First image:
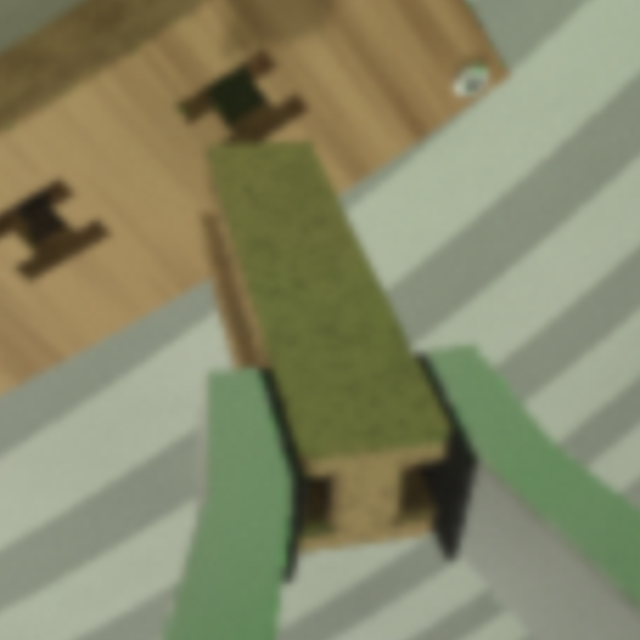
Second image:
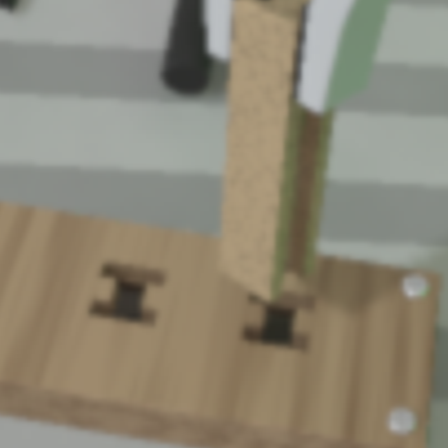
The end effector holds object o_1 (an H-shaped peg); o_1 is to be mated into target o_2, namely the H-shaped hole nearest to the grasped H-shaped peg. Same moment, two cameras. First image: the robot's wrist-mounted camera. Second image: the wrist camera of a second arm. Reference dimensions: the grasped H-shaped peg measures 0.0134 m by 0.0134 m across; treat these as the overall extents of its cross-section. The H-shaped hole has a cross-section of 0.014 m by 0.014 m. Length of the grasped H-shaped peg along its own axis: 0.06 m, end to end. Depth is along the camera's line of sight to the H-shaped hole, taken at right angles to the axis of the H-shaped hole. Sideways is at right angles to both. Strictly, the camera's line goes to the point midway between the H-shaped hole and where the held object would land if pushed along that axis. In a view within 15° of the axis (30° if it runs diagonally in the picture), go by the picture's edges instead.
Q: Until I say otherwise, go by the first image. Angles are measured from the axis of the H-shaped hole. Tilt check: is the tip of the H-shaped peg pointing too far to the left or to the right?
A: right

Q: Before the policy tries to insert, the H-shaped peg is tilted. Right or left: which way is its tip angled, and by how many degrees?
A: Right, 3 degrees

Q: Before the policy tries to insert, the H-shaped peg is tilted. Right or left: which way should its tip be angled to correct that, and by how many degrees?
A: Left, 3 degrees

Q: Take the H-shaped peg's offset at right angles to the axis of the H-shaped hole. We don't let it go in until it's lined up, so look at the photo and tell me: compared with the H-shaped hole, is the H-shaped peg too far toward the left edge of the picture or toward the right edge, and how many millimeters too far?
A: Toward the left edge, 3.6 mm

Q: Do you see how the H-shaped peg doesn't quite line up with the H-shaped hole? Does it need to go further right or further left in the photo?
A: It needs to go further right.

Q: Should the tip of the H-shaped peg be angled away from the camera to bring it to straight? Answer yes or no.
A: no

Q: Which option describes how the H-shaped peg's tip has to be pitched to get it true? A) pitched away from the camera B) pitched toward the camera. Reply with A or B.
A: B

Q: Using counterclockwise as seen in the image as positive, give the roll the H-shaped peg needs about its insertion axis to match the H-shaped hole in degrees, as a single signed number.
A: 34

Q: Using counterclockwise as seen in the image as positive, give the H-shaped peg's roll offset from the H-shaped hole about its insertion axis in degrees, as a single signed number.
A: -34

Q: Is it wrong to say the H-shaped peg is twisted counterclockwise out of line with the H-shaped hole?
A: Yes
